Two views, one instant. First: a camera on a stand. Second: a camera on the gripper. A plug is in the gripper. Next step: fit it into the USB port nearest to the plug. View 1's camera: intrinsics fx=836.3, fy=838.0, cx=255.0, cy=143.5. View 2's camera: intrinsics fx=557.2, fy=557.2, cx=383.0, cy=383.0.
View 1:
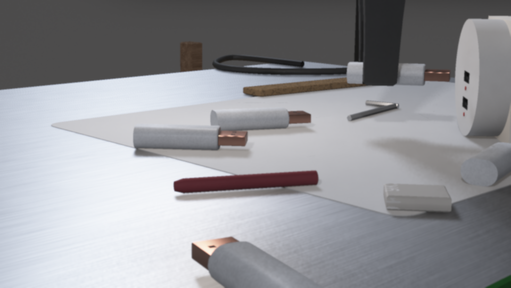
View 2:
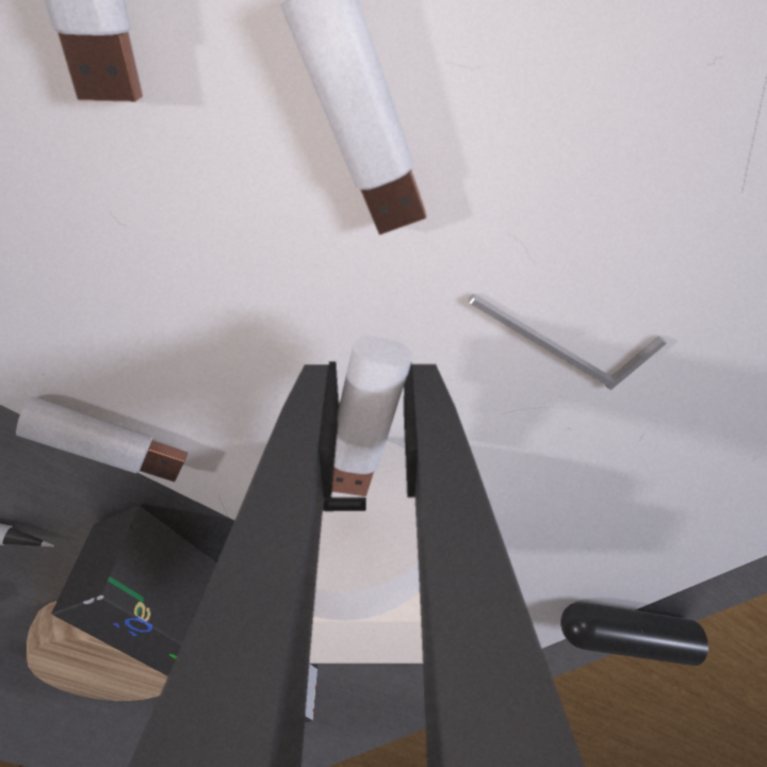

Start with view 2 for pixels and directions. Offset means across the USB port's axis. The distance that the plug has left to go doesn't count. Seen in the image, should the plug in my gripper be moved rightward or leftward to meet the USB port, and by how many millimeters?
Leftward, 0.6 mm
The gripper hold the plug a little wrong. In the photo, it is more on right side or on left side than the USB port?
Right side
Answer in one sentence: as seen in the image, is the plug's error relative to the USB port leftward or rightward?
Its error is rightward.
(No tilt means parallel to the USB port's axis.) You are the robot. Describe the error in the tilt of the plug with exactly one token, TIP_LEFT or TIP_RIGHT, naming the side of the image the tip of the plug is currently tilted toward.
TIP_LEFT
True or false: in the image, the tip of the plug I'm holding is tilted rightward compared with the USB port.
False
